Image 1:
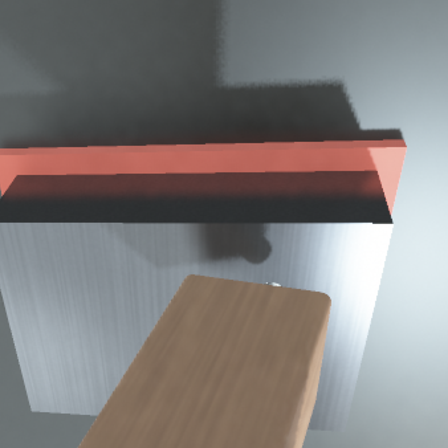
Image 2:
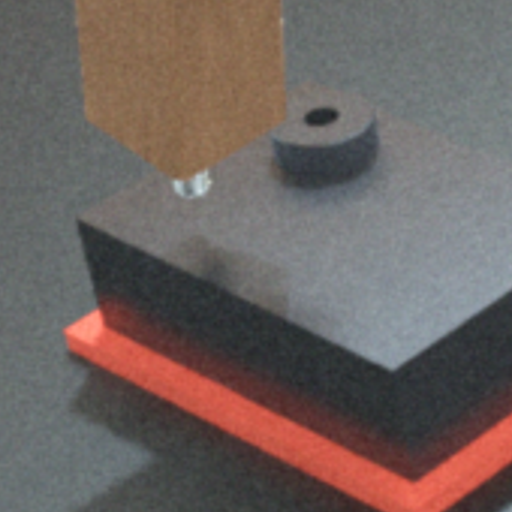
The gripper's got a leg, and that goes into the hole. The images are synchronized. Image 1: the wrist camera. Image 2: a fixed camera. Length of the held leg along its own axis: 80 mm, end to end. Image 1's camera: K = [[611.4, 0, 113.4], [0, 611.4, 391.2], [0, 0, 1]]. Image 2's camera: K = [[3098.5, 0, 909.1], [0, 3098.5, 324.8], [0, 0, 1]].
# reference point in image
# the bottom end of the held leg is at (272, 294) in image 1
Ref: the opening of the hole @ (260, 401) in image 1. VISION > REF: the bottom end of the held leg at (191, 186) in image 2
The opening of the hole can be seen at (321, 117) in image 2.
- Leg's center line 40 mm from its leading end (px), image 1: (211, 432)
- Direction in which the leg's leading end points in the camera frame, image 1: [0.40, -0.63, 0.66]
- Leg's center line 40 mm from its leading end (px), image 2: (179, 9)
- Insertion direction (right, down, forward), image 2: [0.06, 0.81, 0.58]
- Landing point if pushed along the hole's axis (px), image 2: (192, 193)
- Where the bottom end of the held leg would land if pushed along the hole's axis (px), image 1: (272, 290)
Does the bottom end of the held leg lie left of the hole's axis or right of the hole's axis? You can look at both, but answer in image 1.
Right
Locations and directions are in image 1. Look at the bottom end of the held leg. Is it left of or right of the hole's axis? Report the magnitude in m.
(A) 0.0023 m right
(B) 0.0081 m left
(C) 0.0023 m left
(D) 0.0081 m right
A
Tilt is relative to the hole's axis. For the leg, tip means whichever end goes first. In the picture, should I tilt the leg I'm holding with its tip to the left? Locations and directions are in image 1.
Yes
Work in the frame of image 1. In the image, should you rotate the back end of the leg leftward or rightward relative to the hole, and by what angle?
Rightward, 13.3°
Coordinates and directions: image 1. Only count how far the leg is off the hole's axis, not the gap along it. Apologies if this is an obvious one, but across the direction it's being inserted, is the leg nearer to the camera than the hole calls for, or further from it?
nearer
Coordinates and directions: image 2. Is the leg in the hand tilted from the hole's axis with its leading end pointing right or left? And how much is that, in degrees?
Left, 6.9°
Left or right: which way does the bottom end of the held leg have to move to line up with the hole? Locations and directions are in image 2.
Right
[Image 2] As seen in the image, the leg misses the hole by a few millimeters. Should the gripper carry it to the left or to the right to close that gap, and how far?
To the right, 24.8 mm
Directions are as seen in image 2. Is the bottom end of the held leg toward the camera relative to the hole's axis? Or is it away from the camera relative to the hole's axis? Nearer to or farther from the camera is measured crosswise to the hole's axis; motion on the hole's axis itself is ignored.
Toward
